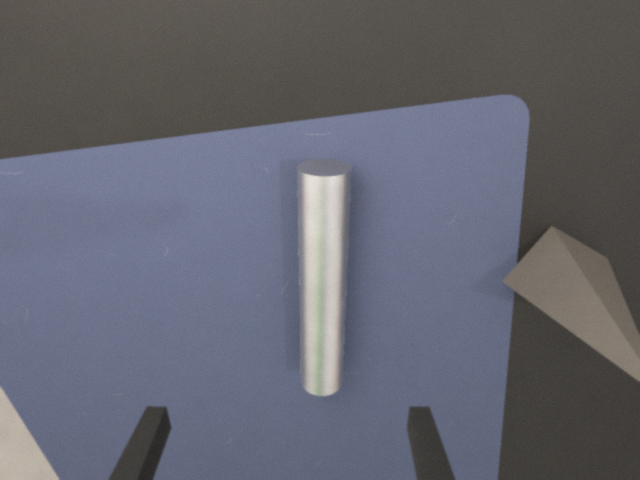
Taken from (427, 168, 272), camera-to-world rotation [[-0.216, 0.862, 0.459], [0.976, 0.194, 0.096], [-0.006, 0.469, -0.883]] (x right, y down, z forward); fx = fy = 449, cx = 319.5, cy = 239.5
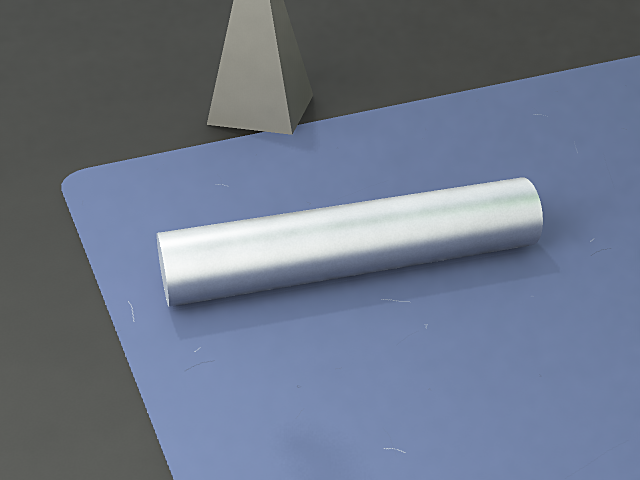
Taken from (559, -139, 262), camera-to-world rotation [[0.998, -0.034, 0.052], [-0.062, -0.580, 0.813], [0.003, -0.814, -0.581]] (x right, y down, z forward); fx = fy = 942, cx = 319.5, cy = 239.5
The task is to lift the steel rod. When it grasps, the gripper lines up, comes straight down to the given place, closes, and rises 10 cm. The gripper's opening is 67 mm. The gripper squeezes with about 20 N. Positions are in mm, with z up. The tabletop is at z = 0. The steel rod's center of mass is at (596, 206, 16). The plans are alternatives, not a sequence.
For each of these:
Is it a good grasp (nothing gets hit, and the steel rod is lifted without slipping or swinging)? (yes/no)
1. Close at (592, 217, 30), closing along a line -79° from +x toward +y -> no
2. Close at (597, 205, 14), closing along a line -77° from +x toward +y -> yes
